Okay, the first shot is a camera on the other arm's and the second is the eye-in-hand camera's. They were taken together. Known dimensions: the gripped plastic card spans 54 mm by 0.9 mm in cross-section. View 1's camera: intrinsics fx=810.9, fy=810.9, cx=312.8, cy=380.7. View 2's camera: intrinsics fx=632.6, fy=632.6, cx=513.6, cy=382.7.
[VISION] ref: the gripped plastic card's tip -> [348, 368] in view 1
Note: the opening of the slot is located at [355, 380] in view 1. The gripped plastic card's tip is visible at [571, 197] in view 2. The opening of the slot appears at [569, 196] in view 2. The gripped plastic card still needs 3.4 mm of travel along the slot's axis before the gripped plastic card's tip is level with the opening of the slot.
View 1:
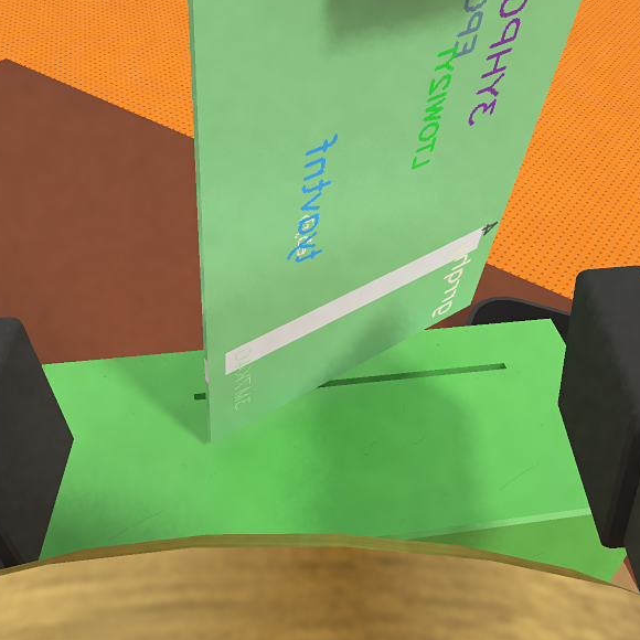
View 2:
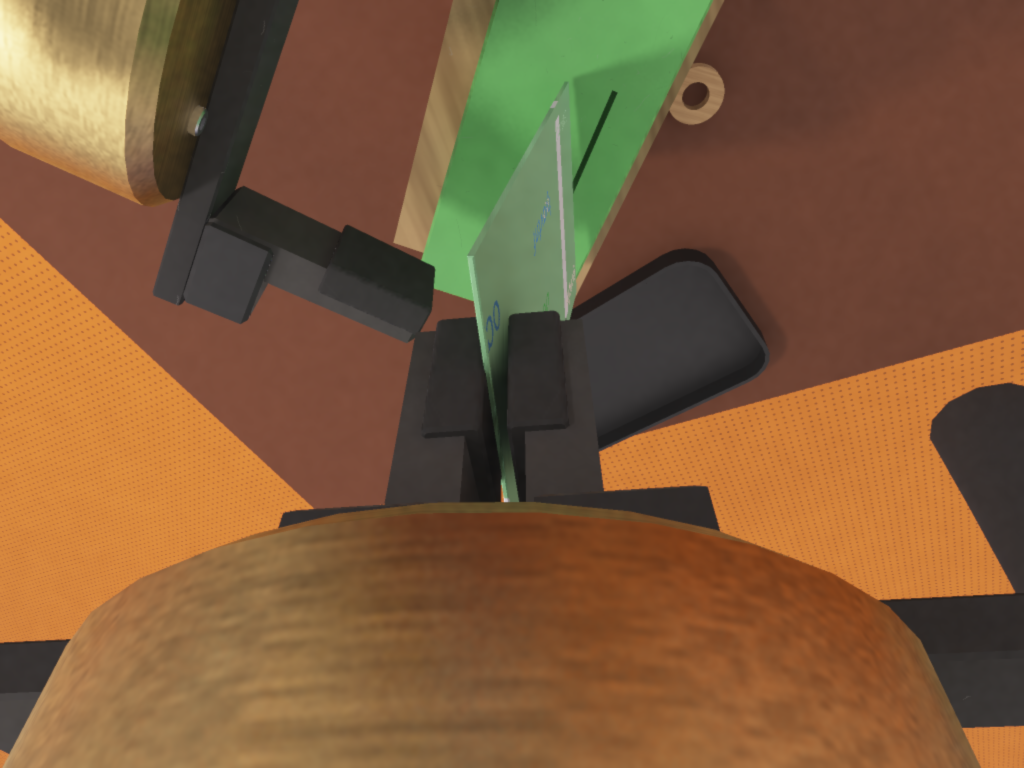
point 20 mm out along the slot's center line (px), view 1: [367, 290]
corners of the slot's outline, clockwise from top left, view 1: [199, 393], [499, 363], [501, 369], [200, 399]
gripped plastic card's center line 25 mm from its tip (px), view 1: [369, 264]
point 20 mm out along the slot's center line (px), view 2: [569, 234]
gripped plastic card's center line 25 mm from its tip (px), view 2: [556, 240]
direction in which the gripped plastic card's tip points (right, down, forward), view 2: [0.20, -0.61, 0.76]
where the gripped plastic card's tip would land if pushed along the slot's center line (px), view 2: [571, 191]
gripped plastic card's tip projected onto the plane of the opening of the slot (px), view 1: [347, 381]

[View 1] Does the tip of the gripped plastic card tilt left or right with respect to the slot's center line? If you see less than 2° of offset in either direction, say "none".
left

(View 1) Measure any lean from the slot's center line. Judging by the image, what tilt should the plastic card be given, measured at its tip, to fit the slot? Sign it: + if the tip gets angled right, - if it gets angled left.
2.4°

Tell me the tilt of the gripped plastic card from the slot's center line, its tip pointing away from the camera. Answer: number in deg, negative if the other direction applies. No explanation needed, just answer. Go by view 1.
8.0

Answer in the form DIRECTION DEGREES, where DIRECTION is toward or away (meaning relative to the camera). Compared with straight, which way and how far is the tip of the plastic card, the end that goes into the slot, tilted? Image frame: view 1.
away 8.0

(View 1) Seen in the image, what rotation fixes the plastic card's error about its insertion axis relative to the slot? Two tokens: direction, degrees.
clockwise 25.0

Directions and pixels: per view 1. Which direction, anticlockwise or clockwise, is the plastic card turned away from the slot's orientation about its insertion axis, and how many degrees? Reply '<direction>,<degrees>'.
anticlockwise,25.0

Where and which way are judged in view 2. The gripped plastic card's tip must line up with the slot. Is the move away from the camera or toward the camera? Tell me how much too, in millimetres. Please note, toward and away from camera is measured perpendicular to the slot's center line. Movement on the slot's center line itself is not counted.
away, 1.3 mm

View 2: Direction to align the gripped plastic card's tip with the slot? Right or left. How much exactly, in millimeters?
left, 0.5 mm

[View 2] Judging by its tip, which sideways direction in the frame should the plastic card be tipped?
Left

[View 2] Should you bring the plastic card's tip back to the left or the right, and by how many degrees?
The left, 7.6°
